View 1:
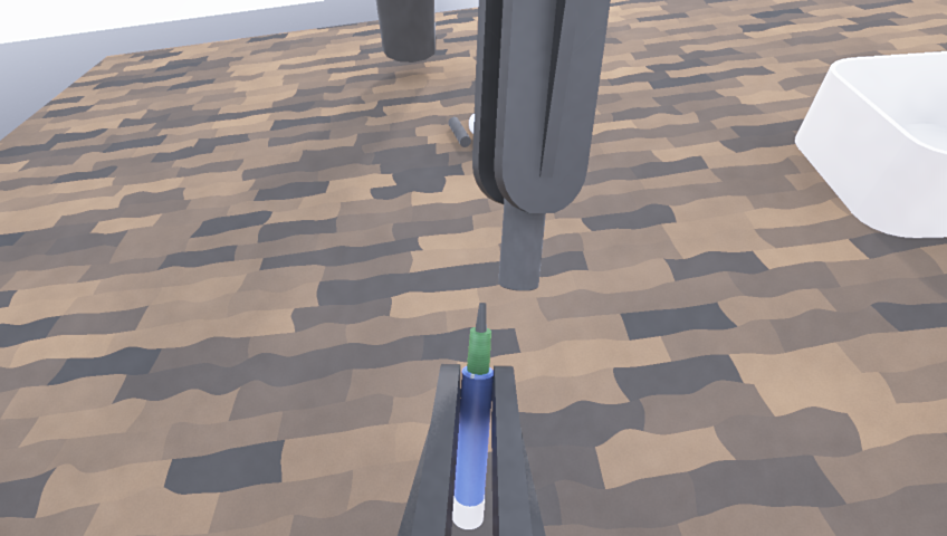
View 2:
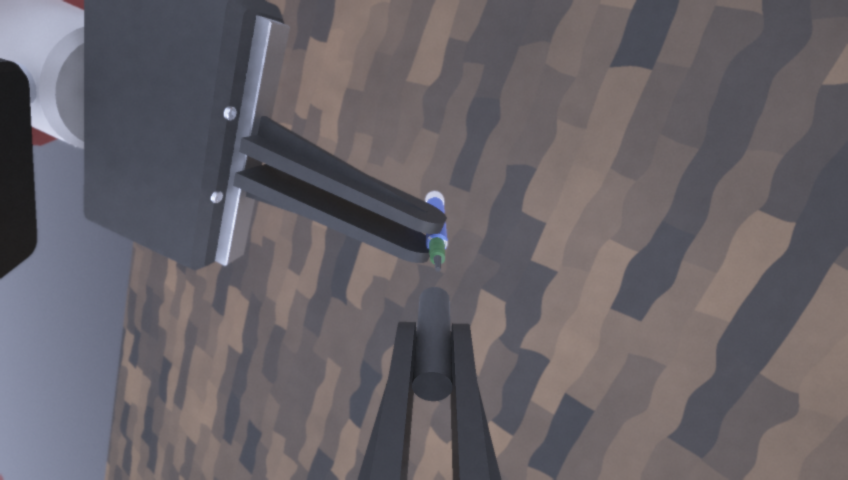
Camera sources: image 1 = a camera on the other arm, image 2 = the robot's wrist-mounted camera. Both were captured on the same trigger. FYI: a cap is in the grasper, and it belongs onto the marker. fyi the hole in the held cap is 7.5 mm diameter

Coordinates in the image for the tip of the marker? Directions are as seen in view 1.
(482, 303)

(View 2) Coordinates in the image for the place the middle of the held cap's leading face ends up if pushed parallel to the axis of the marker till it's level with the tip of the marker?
(434, 290)

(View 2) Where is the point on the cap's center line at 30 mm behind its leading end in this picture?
(432, 362)

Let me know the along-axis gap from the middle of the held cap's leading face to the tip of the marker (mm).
4.9 mm

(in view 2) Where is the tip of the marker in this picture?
(438, 269)

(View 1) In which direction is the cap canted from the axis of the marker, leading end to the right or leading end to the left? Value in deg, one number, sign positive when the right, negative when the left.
0.2

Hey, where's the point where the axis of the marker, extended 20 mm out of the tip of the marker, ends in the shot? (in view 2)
(440, 304)

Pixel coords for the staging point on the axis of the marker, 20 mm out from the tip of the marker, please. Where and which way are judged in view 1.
(488, 225)

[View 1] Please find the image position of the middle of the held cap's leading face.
(518, 285)

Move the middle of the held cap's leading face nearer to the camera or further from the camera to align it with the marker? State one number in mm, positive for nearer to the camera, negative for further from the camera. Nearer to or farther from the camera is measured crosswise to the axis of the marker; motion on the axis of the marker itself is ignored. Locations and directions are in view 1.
2.6

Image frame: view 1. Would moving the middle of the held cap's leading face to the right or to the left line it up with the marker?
Left

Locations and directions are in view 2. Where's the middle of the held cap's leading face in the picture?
(434, 299)

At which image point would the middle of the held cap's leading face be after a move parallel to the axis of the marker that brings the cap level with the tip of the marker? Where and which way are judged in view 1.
(516, 303)

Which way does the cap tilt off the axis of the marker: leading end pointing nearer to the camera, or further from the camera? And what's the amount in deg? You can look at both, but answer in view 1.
Further, 2.3 deg

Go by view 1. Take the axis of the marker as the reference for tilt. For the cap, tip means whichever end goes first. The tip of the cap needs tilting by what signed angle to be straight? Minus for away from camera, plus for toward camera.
+2.3°

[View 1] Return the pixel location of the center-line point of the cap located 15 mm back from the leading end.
(523, 227)
